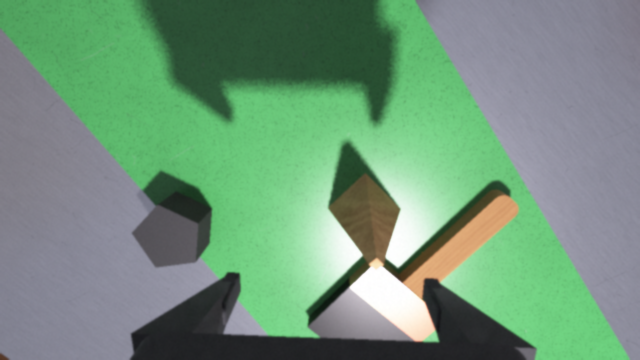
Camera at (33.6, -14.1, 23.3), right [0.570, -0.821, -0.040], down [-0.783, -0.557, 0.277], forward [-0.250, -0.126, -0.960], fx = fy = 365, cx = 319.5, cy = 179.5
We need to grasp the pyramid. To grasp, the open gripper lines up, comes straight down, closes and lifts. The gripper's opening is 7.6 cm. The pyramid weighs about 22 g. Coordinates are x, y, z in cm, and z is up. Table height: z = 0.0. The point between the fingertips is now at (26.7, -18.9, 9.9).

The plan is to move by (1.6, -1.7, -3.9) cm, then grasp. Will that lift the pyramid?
No.
